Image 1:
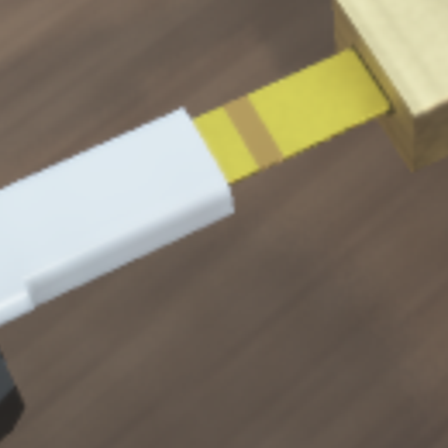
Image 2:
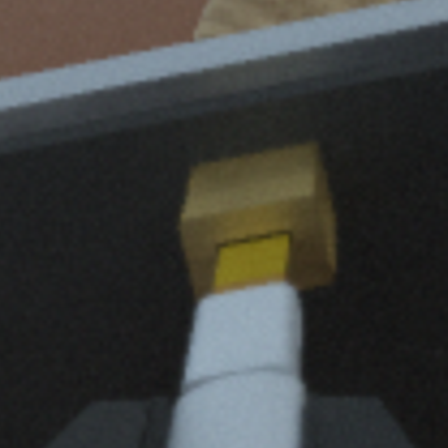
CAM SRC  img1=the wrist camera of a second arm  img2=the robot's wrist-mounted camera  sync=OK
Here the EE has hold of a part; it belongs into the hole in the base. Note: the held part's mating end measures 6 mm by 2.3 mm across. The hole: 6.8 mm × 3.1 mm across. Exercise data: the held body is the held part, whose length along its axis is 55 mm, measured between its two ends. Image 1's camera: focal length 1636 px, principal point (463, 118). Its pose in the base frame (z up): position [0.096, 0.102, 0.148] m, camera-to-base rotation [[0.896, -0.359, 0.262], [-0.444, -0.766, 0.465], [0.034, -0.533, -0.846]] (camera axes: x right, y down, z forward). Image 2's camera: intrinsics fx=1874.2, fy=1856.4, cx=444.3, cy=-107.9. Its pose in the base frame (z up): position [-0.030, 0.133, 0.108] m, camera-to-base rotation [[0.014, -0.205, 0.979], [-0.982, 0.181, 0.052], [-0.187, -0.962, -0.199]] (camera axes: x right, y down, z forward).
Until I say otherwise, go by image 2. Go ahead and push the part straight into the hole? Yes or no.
Yes. It's lined up and straight, so push it straight in.
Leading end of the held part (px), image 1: (371, 85)
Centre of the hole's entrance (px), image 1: (373, 84)
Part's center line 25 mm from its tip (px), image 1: (51, 232)
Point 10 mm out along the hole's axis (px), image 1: (250, 141)
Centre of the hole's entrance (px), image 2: (256, 252)
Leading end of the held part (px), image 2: (256, 253)
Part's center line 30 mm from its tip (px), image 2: (238, 411)
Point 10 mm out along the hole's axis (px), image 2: (251, 298)
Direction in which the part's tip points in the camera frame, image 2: [-0.05, -0.19, 0.98]
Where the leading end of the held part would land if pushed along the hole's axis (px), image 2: (256, 252)
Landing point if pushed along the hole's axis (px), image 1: (373, 84)
